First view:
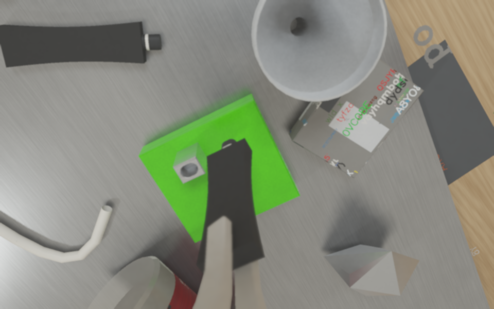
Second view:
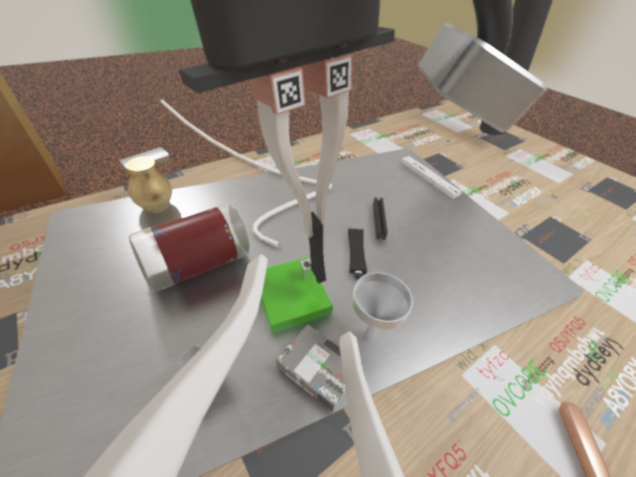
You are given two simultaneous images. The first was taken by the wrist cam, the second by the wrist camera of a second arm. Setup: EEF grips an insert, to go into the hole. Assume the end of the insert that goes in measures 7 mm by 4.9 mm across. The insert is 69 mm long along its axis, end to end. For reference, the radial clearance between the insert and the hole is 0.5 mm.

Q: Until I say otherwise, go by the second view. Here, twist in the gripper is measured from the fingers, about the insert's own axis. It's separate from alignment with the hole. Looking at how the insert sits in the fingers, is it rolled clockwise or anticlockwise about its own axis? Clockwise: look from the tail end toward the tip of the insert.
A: Clockwise
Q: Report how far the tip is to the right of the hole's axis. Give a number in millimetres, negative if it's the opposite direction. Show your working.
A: Tip at (318, 280), hole at (306, 264)
Gap along the axis ≈ 0.5 mm
Pushed straight in, it lands at (318, 281)
Its miss has a component of 13.3 px to the right
Scale that way ≈ 1.13 px/mm
Offset = 13.3 / 1.13 = 11.8 mm
Final answer: 11.8
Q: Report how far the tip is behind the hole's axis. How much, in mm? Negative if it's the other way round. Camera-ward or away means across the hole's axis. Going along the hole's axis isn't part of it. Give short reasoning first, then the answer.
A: The second view: tip at (318, 280), hole at (306, 264)
The first view: tip at (229, 144), hole at (189, 170)
Let g be the gap along the axis, d the offset away from the second view's camera, and s the offset to the right in the second view
s ≈ 11.8 mm
In the second view it looks -13.6 mm out along the axis: 0.65 g + 0.76 d - 0.02 s = -13.6
In the first view it looks 14.8 mm across the axis (right is positive): -0.97 d - 0.23 s = 14.8
Solving: g = 0.6 mm, d = -18.1 mm
Final answer: -18.1
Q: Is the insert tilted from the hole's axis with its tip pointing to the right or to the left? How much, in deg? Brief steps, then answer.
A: Tip at (318, 280)
50 mm back along its center line: (315, 238)
If it were straight, that would be at (323, 239)
The difference has a component of 7.9 px to the left
At about 1.33 px/mm, that's 7.9 / 1.33 = 5.9 mm
Its tail end leans asin(5.9 / 50) = 7° that way, so its tip points to the right
Final answer: 7° right
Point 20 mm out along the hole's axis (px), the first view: (185, 192)
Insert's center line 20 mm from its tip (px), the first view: (229, 168)
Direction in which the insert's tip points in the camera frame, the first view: [-0.04, -0.49, 0.87]
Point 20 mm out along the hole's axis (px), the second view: (307, 249)
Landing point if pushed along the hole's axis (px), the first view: (229, 144)
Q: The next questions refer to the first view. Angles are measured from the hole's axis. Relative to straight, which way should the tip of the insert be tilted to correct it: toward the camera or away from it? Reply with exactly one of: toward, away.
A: away
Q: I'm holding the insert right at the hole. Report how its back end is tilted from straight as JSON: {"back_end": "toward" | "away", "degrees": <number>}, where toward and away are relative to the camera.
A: {"back_end": "away", "degrees": 7}
